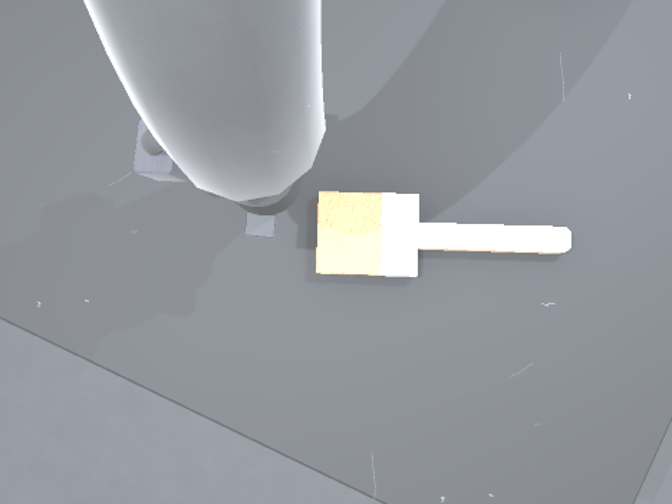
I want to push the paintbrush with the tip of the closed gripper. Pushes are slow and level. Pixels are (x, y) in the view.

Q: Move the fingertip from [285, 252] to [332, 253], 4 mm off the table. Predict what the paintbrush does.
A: It slides along with almost no turn.
